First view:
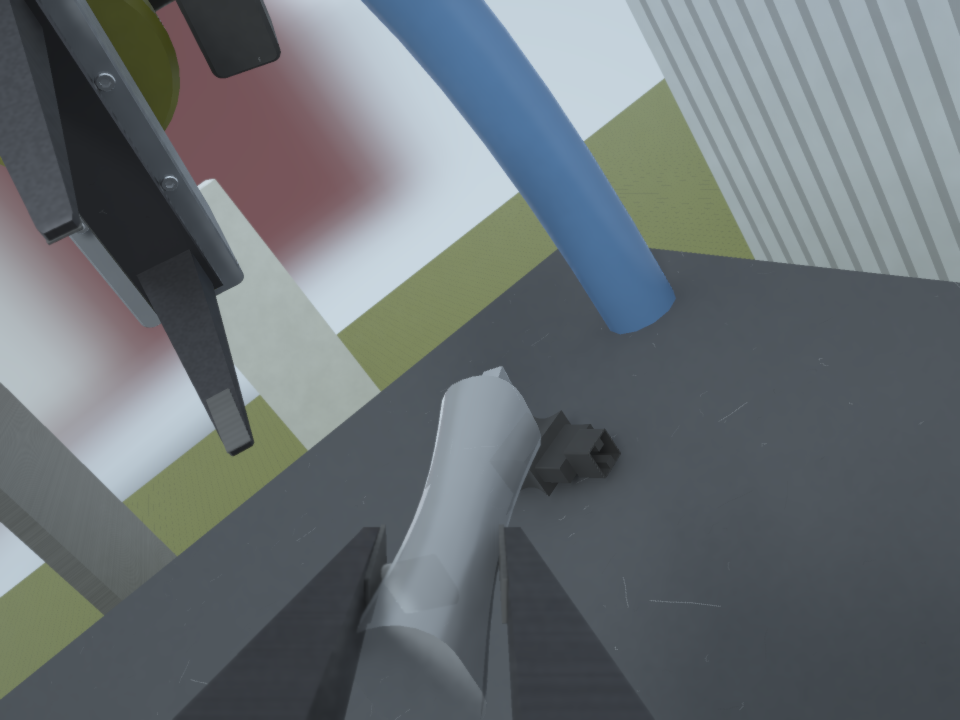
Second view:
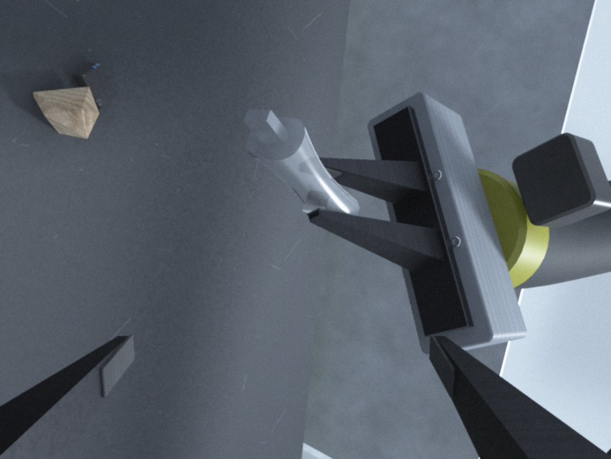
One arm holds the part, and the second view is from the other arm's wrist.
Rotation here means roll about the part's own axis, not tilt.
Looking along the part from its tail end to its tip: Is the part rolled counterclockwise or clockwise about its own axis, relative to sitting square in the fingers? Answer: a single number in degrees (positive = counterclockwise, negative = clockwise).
26.0

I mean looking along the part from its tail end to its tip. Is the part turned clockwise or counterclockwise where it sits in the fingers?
Counterclockwise

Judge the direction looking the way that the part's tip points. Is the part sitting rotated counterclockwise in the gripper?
Yes
